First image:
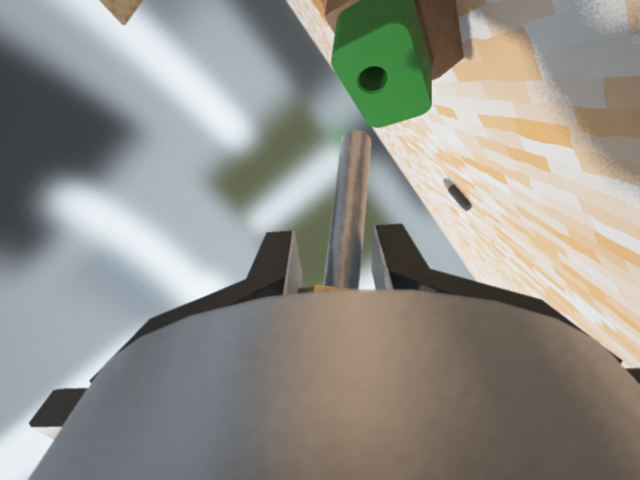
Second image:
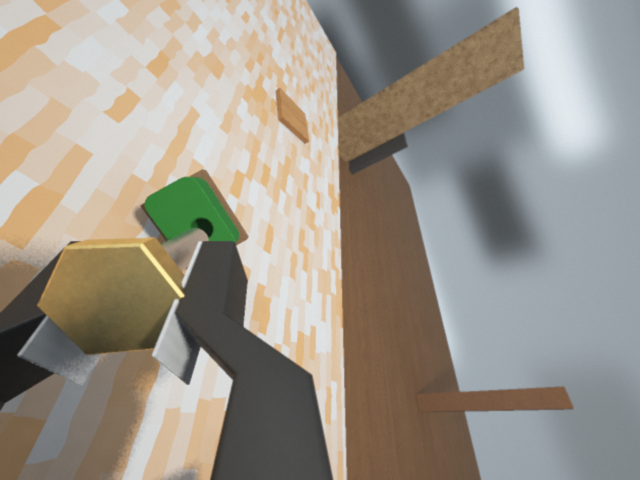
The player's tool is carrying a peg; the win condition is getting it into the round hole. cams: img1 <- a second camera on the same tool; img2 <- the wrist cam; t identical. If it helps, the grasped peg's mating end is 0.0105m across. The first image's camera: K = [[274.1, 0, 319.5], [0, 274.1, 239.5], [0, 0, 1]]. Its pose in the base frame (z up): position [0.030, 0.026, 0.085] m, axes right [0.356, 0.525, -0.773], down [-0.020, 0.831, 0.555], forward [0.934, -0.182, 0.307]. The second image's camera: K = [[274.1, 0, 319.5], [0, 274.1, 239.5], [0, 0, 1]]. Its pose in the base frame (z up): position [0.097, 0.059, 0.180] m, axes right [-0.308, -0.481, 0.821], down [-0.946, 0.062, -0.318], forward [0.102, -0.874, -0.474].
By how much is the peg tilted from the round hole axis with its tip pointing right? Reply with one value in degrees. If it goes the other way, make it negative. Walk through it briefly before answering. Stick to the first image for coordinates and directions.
Tip at (356, 138)
50 mm back along its center line: (341, 280)
If it were straight, that would be at (343, 280)
The difference has a component of 1.4 px left
At about 3.4 px/mm, that's 1.4 / 3.4 = 0.4 mm
Its tail end leans asin(0.4 / 50) = 0° that way
Final answer: 0
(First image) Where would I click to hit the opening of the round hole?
(373, 80)
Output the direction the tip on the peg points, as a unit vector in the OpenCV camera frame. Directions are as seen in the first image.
[0.12, -0.95, 0.29]
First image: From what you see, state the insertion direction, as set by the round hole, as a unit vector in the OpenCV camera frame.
[0.12, -0.95, 0.30]
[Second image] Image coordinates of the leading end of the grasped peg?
(195, 240)
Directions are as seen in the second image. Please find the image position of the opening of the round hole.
(201, 229)
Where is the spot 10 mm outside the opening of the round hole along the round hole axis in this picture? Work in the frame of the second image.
(195, 232)
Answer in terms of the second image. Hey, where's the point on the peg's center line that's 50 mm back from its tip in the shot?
(138, 282)
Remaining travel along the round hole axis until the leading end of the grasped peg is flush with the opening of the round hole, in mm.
26.7 mm
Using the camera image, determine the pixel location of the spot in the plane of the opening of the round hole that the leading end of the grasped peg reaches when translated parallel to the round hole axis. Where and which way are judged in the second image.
(210, 229)
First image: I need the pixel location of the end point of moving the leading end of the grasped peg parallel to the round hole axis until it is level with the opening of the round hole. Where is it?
(361, 79)
